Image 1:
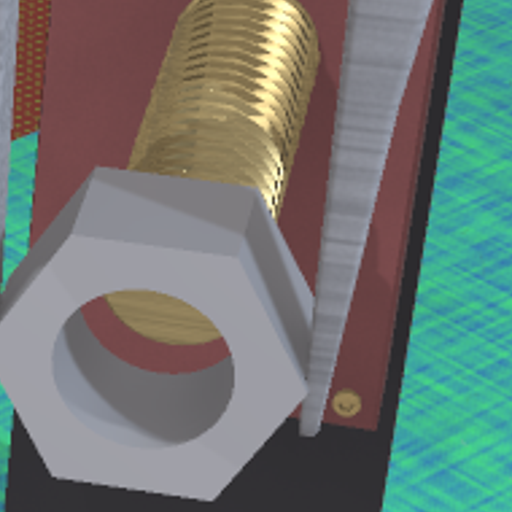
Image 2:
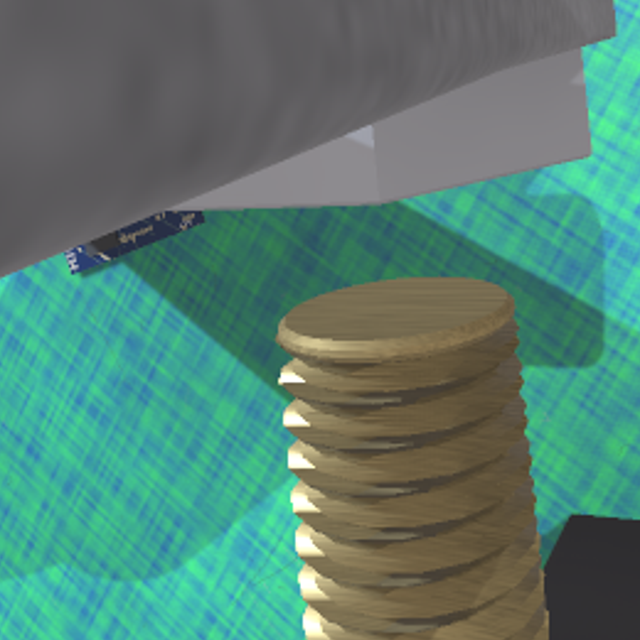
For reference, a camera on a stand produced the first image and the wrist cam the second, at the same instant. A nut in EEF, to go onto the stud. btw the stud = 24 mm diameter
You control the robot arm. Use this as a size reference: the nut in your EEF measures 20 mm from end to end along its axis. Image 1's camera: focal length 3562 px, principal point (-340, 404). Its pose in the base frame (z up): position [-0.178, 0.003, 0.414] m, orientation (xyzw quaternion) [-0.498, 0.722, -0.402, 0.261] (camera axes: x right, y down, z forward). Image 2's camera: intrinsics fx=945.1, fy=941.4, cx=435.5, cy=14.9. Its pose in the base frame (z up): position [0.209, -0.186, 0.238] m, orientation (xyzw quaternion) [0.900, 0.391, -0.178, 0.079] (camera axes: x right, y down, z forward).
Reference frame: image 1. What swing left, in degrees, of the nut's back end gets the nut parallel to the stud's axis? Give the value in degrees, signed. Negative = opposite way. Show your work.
Leading end at (165, 297)
20 mm back along its center line: (143, 368)
If it were straight, that would be at (143, 369)
The difference has a component of 1.1 px left
At about 7.46 px/mm, that's 1.1 / 7.46 = 0.1 mm
Its back end leans asin(0.1 / 20) = 0° that way
Answer: 0
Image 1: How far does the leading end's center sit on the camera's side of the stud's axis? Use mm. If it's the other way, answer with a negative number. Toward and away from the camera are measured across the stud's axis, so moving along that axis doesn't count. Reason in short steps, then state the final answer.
Image 1: leading end at (165, 297), stud at (176, 278)
Image 2: leading end at (357, 168), stud at (396, 305)
Let g be the gap along the axis, d the offset away from image 1's camera, and s the offset to the right in image 1
s ≈ -0.7 mm
In image 1 it looks 2.9 mm out along the axis: 0.51 g + 0.86 d = 2.9
In image 2 it looks 12.6 mm out along the axis: 0.97 g + 0.21 d + 0.14 s = 12.6
Solving: g = 14.2 mm, d = -5.0 mm
Answer: 5.0
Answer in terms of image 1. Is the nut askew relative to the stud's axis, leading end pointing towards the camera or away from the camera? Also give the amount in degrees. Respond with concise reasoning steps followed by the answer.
Leading end at (165, 297)
20 mm back along its center line: (143, 368)
If it were straight, that would be at (143, 369)
The difference has a component of 1.0 px towards the camera
At about 6.28 px/mm, that's 1.0 / 6.28 = 0.2 mm
Its back end leans asin(0.2 / 20) = 1° that way, so its leading end points away from the camera
Answer: 1° away
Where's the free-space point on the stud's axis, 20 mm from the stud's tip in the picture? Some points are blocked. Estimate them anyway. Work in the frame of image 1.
(155, 348)
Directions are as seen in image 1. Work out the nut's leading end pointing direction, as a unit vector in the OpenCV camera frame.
[0.27, -0.51, 0.82]
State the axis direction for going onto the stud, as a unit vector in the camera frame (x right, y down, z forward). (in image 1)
[0.26, -0.52, 0.81]
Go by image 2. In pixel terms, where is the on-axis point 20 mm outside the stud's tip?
(376, 101)
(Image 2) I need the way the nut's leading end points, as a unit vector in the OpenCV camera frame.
[0.10, 0.99, -0.03]
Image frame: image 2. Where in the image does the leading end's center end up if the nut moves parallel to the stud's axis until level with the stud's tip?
(372, 320)
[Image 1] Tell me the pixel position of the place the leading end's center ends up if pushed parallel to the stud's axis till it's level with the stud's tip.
(180, 248)
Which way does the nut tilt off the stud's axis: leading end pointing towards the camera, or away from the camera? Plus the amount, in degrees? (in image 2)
1° away
